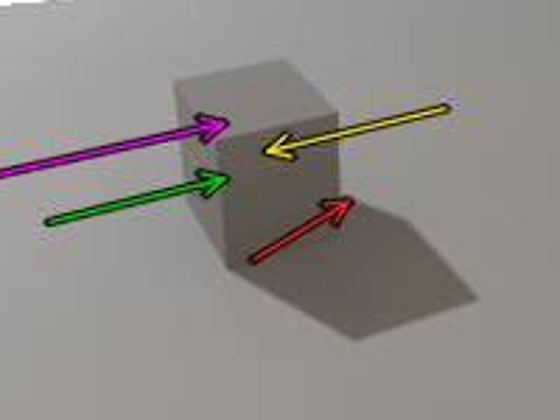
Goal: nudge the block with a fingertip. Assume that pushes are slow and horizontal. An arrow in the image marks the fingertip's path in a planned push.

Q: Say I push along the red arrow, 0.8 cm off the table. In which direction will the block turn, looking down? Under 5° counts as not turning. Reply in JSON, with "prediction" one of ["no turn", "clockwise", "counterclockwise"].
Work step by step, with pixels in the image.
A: The push goes from [252, 260] to [348, 202].
In the image, it goes mostly right.
The center of mass is at [257, 159]. Projected to the push's height, it's at [259, 189].
The push's line passes below the center of mass.
Pushing right, below the center of mass, turns it counterclockwise.
Answer: {"prediction": "counterclockwise"}
